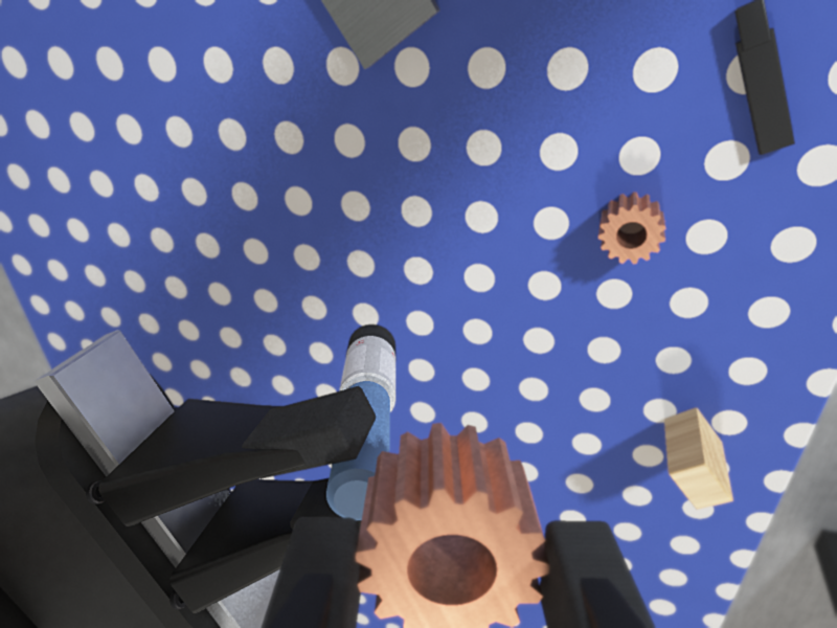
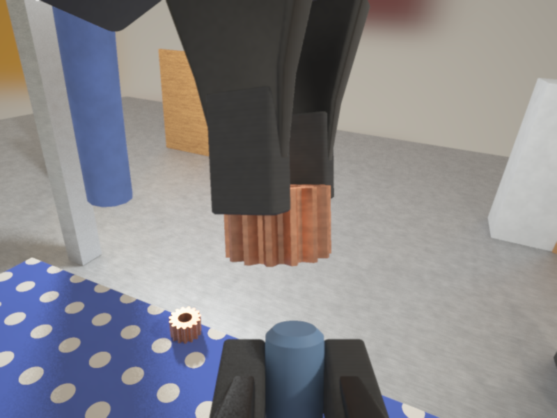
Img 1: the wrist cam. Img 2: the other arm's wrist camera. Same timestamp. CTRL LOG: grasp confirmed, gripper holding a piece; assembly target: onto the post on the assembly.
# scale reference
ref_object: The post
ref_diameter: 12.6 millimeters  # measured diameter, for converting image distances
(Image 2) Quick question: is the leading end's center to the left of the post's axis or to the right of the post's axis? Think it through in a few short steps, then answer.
Leading end at [278, 253], post at [294, 328]
Gap along the axis ≈ 12.6 mm
Pushed straight on, it lands at [278, 300]
Its miss has a component of 16.1 px to the left
Scale that way ≈ 4.17 px/mm
Offset = 16.1 / 4.17 = 3.9 mm
=> Left

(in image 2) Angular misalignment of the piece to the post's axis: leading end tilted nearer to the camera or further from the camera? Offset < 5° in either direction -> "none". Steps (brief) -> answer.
If it were straight, the piece would be seen about 80° from end-on
It's seen about 77° from end-on
Its rear end leans 80 - 77 = 3° nearer to the camera, so its leading end points further from the camera
=> none

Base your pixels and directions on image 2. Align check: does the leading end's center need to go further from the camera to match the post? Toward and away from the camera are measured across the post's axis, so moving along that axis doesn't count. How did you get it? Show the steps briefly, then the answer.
Image 2: leading end at [278, 253], post at [294, 328]
Image 1: leading end at [447, 493], post at [357, 500]
Let g be the gap along the axis, d the offset away from image 2's camera, and s the offset to the right in image 2
s ≈ -3.9 mm
In image 2 it looks 18.7 mm out along the axis: 0.93 g + 0.36 d + 0.01 s = 18.7
In image 1 it looks 15.3 mm across the axis (right is positive): 0.88 d + 0.48 s = 15.3
Solving: g = 12.6 mm, d = 19.5 mm
=> No
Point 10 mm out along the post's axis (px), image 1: [353, 535]
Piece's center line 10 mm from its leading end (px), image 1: [449, 533]
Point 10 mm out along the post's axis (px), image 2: [294, 282]
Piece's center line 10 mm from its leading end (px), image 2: [277, 216]
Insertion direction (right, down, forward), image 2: [0.00, 1.00, 0.07]
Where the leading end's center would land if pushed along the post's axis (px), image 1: [441, 451]
